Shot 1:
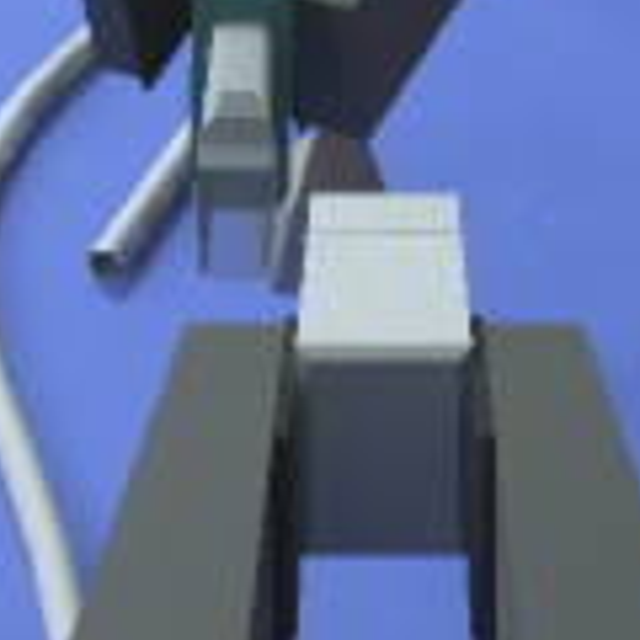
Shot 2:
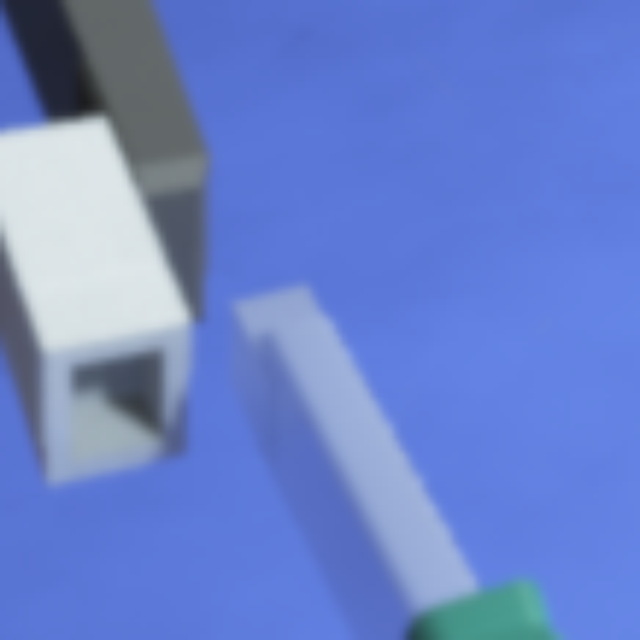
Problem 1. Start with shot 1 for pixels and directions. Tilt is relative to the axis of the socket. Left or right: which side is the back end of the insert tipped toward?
Left
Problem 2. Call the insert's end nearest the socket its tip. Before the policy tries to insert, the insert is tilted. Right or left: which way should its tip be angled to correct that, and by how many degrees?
Left, 3 degrees
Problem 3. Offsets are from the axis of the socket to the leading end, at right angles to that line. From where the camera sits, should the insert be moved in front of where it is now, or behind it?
behind
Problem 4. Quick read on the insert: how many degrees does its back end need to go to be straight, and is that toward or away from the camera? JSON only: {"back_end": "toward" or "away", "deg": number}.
{"back_end": "toward", "deg": 2}
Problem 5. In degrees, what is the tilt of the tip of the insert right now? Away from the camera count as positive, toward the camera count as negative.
-2°
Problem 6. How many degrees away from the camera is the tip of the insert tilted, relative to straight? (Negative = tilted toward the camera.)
-2°
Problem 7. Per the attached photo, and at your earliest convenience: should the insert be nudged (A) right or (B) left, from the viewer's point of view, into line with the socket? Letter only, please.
A
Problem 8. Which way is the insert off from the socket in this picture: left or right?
left
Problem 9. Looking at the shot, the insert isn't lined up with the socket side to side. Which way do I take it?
Right
